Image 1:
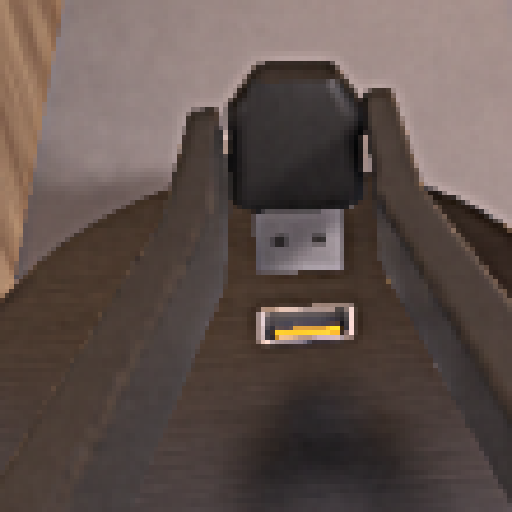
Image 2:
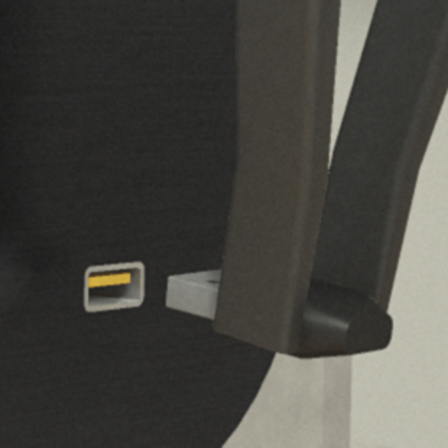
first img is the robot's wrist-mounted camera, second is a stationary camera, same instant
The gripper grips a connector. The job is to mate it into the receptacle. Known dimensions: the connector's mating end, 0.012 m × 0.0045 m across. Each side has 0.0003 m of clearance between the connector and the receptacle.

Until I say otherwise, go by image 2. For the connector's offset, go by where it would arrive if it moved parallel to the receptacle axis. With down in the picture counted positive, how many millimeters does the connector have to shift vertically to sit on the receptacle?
1.1 mm

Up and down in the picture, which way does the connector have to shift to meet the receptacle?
Down

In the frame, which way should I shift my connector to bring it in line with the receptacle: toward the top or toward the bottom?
bottom

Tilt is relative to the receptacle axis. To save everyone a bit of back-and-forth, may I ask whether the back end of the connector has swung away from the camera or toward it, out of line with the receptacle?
Toward

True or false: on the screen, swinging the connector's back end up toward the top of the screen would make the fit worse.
False
